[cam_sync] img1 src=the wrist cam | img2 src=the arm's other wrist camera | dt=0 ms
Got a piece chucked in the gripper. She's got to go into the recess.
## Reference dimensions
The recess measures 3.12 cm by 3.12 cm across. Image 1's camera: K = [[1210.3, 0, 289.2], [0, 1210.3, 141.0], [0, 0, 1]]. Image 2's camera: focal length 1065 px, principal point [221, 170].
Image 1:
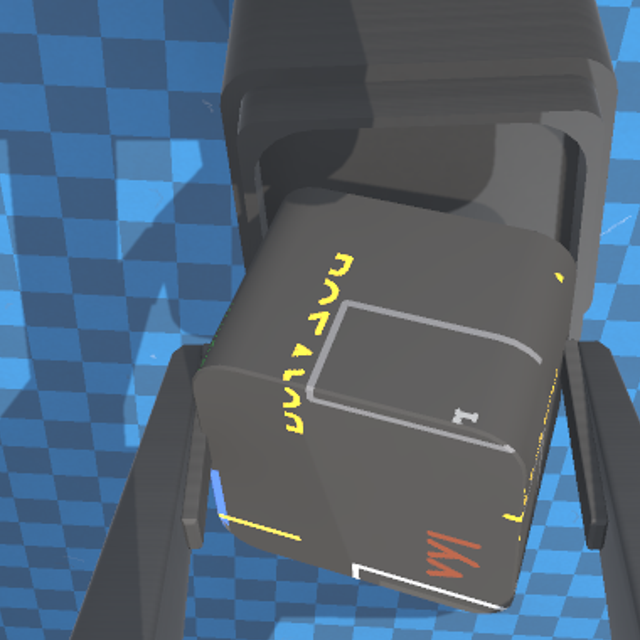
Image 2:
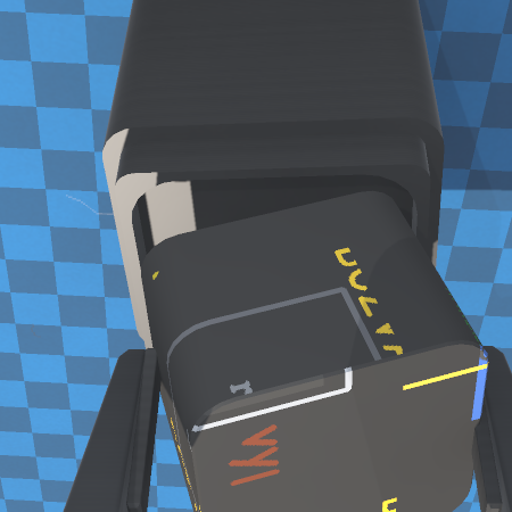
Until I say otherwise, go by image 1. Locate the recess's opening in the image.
[419, 246]
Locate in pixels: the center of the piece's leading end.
[423, 308]
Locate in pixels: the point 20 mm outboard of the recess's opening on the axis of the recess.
[428, 411]
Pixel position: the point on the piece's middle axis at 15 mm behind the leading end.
[378, 433]
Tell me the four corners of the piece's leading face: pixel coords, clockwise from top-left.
[278, 177], [581, 238], [557, 428], [298, 364]
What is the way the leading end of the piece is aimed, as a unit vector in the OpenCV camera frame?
[0.34, -0.64, 0.68]
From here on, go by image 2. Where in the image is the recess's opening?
[277, 279]
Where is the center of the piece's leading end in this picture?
[275, 306]
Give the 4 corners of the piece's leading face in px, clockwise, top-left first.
[135, 242], [399, 181], [390, 358], [164, 417]
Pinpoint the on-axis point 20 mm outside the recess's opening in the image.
[276, 424]
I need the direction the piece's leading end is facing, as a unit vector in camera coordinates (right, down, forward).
[-0.26, -0.60, 0.76]
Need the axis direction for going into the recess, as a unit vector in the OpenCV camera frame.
[0.04, -0.65, 0.76]
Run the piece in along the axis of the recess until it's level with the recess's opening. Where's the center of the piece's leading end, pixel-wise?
[275, 265]
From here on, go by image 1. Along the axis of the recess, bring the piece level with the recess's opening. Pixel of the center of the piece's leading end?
[421, 262]
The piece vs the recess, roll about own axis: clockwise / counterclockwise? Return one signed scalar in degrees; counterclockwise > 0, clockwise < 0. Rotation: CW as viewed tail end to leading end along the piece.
-1
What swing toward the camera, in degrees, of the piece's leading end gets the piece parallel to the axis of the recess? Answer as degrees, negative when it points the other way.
0
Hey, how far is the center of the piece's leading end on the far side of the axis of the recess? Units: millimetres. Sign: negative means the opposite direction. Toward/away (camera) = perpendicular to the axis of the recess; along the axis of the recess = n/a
2.3
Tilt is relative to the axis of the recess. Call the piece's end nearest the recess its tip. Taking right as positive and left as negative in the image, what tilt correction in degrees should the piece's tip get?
-18°
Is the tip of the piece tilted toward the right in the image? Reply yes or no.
yes
